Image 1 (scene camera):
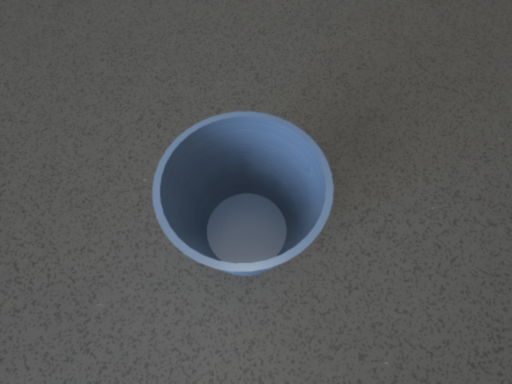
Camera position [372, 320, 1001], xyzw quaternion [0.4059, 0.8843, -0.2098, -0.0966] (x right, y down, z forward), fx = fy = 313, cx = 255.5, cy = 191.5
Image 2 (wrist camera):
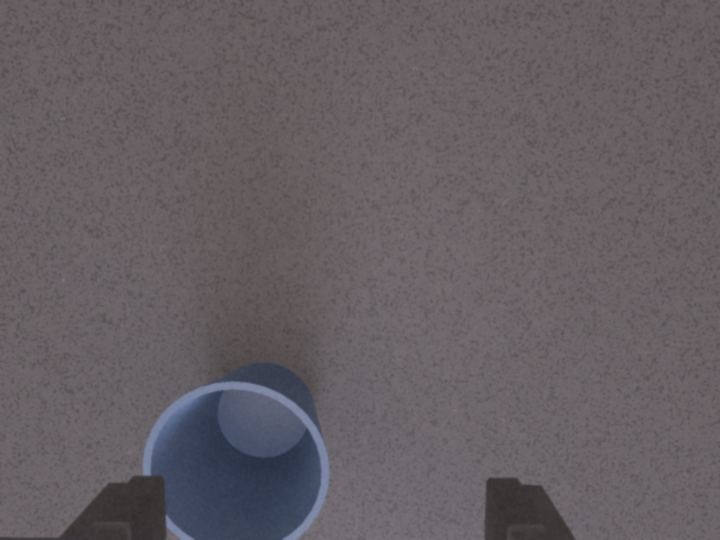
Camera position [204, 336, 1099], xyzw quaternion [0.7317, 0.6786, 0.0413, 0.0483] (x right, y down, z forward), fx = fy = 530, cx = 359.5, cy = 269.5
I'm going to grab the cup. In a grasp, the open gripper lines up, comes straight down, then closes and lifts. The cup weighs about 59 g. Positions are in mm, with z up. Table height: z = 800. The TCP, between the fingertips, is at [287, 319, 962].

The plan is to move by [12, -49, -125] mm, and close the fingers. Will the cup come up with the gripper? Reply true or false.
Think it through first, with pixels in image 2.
Open fingertips: [163, 396] and [334, 397]
Their height above the table: 37 mm
Way in: clear.
The fingers overlap it by 33 mm from their tips.
Width at the pads: 77 mm
Once gripped, the pads press on it about 20° from head-on.
Weight: about 59 g
Center of mass: [253, 435], 24 mm horizontally from the middle of where it's gripped
The pads can hold that.
Answer: true

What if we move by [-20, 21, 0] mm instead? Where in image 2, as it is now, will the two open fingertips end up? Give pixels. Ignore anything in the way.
[235, 432] and [560, 434]

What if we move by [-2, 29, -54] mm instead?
[294, 414] and [528, 415]

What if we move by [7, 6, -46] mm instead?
[230, 450] and [472, 452]

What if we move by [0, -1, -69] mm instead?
[226, 410] and [443, 411]

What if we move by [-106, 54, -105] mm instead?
[343, 143] and [540, 144]

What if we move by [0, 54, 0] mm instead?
[361, 493] and [682, 495]
